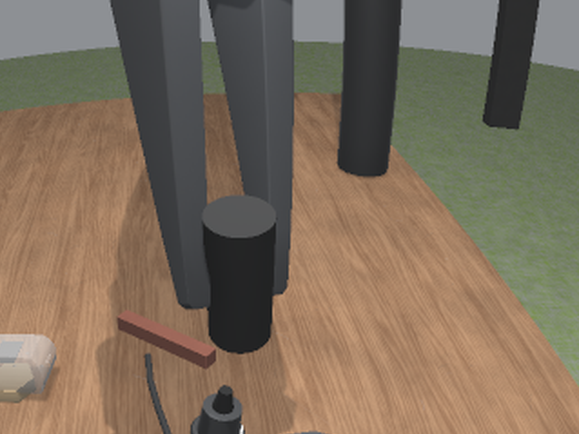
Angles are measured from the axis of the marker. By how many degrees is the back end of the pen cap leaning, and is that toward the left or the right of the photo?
7.6°, toward the left.

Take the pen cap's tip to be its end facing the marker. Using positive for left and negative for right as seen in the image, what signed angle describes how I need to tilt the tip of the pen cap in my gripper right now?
7.6°

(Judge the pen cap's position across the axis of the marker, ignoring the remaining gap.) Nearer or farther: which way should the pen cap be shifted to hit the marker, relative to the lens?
Farther

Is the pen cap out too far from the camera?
No

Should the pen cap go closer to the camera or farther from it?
Farther

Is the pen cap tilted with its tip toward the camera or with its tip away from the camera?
It's tilted 9.8° with its tip away from the camera.

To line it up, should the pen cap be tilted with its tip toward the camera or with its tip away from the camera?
Tilt it 9.8° with its tip toward the camera.
